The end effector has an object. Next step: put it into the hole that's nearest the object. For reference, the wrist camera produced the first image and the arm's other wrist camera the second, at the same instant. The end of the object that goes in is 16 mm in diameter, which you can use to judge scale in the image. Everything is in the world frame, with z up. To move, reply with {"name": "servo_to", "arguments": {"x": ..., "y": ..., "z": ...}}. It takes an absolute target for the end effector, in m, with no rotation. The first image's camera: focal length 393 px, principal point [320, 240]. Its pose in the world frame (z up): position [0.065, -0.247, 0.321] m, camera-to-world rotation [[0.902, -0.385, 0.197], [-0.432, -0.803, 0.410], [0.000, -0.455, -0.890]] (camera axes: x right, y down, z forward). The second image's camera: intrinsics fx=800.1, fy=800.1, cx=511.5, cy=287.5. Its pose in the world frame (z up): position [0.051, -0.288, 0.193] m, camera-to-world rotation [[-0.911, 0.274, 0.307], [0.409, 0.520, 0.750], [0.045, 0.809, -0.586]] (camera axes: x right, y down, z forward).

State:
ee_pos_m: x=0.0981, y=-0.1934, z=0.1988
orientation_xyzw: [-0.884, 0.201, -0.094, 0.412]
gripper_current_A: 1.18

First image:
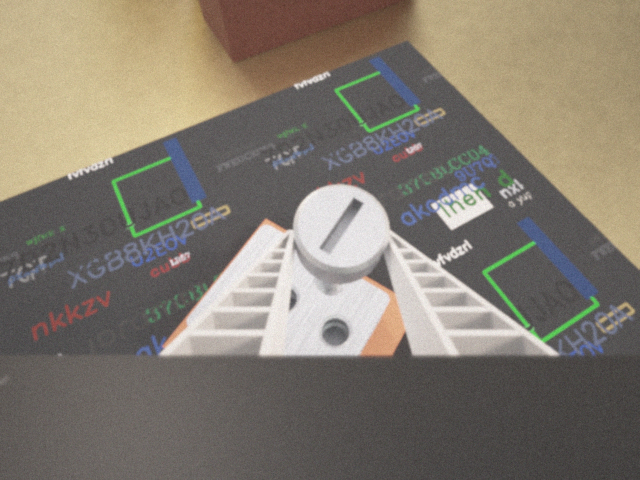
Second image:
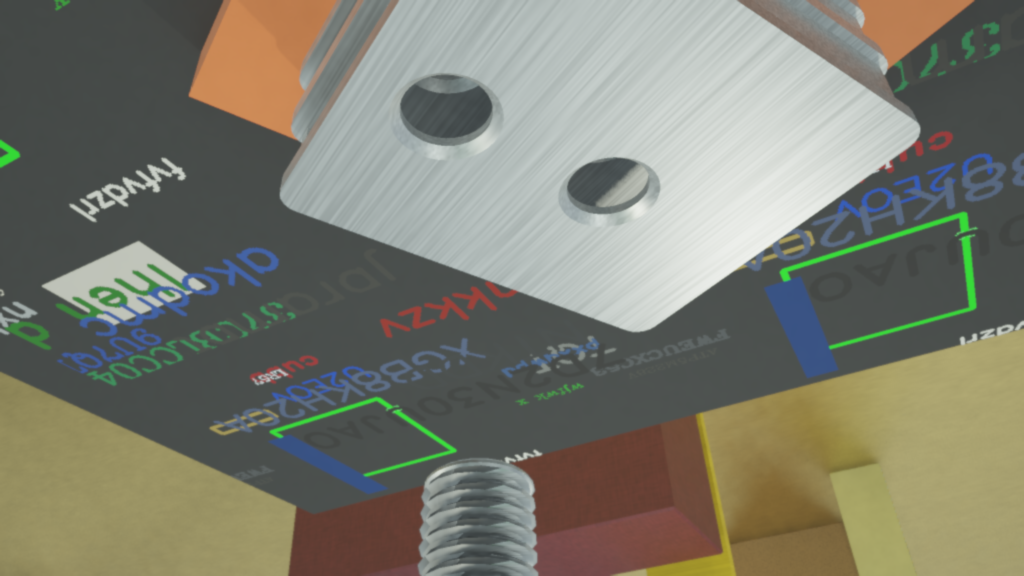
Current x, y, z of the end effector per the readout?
x=0.0981, y=-0.1934, z=0.1988
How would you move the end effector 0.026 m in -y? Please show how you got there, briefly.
Now at x=0.0981, y=-0.1934, z=0.1988
Move by x=0.0000, y=-0.0260, z=0.0000
x: 0.0981 + 0.0000 = 0.0981
y: -0.1934 - 0.0260 = -0.2194
z: 0.1988 + 0.0000 = 0.1988
Answer: {"name": "servo_to", "arguments": {"x": 0.0981, "y": -0.2194, "z": 0.1988}}
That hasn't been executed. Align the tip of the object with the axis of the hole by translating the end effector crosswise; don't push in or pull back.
{"name": "servo_to", "arguments": {"x": 0.0992, "y": -0.2015, "z": 0.1988}}
